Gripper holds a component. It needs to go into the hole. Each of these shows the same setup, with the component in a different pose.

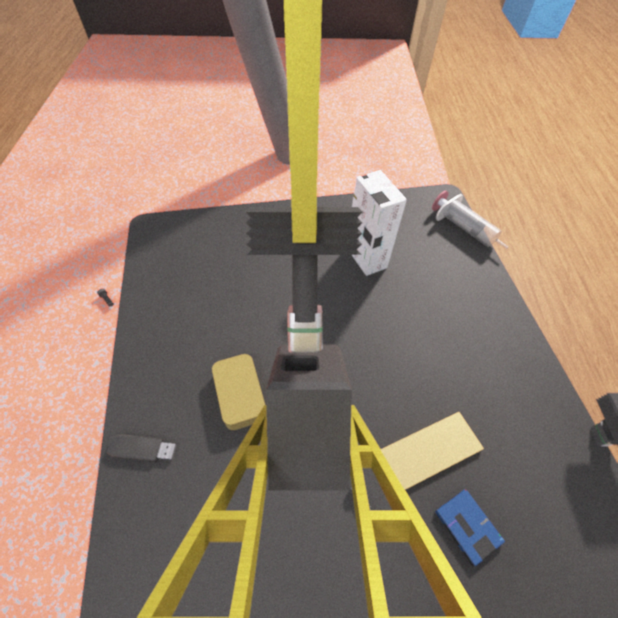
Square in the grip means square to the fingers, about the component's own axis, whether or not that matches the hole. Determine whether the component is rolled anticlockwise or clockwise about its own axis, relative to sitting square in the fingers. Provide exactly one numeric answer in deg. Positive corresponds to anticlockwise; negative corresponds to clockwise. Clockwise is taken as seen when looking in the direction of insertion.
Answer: 0
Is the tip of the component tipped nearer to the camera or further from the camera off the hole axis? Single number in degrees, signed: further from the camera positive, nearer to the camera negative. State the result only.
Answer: 0
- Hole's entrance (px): (300, 362)

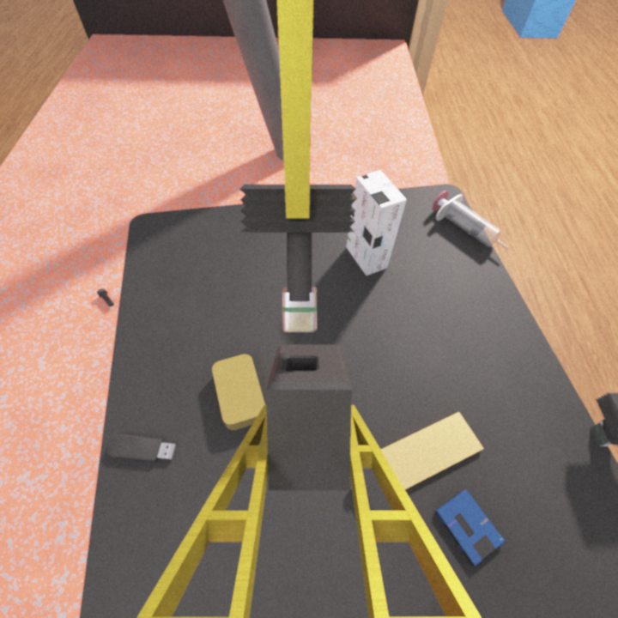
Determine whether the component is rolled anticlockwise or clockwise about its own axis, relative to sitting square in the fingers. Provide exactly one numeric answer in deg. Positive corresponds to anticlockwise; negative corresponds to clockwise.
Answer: 0
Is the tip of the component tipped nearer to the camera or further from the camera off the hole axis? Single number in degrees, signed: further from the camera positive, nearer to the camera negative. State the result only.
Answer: 0
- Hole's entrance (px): (300, 362)
